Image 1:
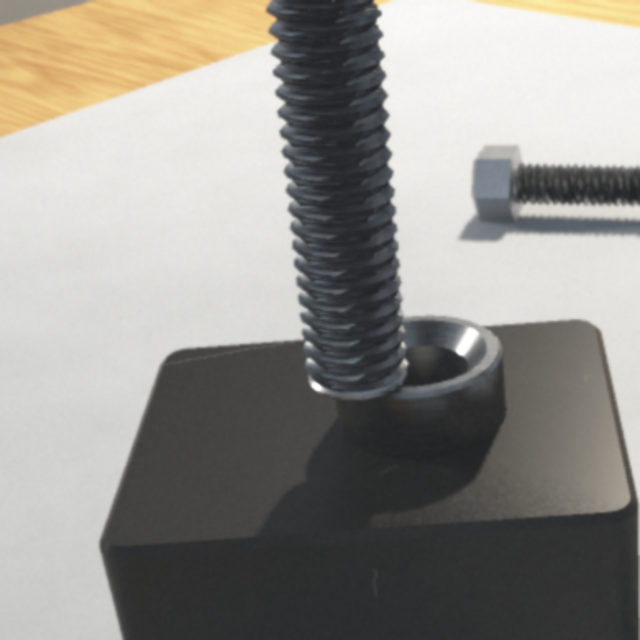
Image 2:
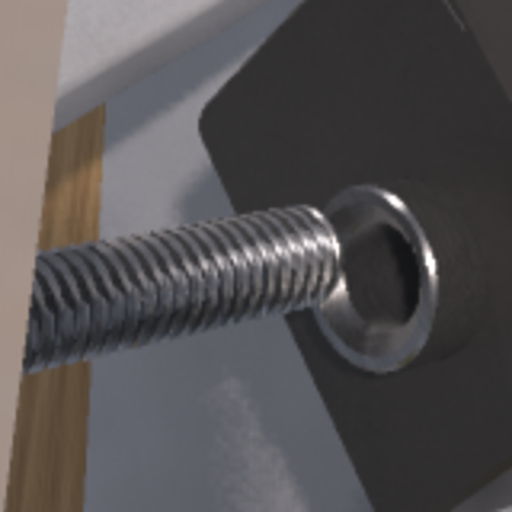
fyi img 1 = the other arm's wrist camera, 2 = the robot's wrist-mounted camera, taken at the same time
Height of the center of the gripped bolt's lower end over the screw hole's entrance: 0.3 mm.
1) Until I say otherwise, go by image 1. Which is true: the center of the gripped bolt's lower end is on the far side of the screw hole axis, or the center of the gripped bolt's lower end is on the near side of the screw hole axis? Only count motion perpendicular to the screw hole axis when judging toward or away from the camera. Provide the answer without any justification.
Near side
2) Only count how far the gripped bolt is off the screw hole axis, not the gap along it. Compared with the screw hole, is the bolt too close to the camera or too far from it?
Too close
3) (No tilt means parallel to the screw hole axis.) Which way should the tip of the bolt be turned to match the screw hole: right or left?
Right
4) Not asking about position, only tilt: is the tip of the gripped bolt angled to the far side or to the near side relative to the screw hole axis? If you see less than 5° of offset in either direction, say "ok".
ok
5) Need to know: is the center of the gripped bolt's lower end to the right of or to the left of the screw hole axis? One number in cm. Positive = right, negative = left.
-0.60
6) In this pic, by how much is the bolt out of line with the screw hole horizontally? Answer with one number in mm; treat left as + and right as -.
+6.0 mm
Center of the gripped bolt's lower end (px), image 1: [357, 378]
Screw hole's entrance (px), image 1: [416, 352]
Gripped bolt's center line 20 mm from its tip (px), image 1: [339, 183]
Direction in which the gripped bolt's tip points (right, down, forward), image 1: [0.05, 0.86, 0.51]
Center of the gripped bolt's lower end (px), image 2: [308, 254]
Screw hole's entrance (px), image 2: [365, 279]
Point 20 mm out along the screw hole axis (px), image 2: [198, 311]
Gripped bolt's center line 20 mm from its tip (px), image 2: [146, 288]
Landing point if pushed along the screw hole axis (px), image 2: [310, 254]
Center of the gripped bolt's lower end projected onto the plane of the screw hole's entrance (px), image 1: [358, 381]
